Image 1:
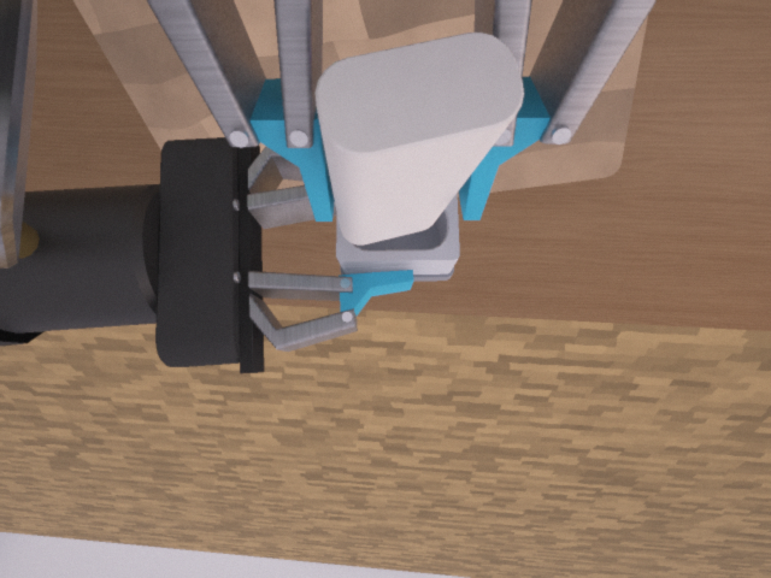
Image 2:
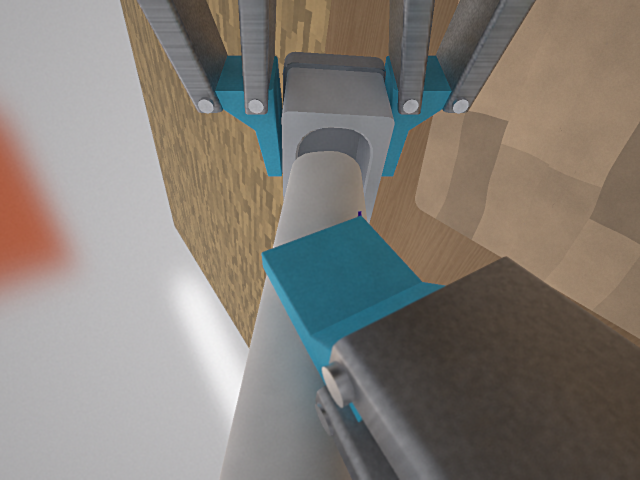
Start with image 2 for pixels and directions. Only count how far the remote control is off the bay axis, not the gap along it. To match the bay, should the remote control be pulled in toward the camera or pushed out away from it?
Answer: Pushed out
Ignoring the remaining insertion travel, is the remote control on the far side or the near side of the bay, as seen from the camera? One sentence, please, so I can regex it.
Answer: It is on the near side.
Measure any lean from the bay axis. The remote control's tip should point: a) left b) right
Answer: a
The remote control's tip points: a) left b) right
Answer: b
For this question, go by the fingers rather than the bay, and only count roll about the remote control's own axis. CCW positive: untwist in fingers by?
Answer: -14.0°
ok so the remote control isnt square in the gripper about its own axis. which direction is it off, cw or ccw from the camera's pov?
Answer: ccw
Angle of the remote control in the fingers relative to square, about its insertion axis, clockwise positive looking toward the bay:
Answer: -14.0°
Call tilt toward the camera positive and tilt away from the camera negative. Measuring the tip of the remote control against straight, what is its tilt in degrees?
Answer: +3.9°
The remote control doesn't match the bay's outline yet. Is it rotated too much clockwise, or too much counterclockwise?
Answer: It's rotated too much counterclockwise.
